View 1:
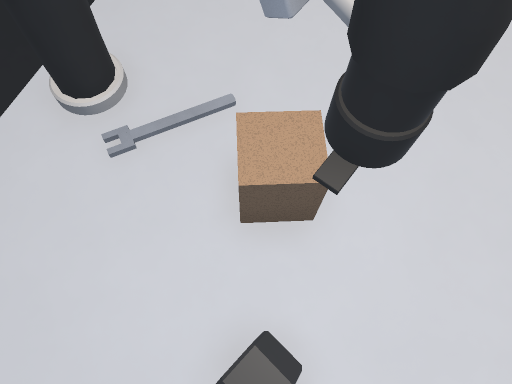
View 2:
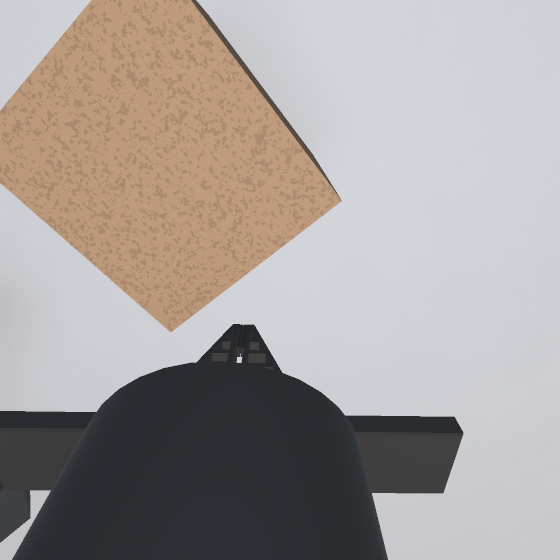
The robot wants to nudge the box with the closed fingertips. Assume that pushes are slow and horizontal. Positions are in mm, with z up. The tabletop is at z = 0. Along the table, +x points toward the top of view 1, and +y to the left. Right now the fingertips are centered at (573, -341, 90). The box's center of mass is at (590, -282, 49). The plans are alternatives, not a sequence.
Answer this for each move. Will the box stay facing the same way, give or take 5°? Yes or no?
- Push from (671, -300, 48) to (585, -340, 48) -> No
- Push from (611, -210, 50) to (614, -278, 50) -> No
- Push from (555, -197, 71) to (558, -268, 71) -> No
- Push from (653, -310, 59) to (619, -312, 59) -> No
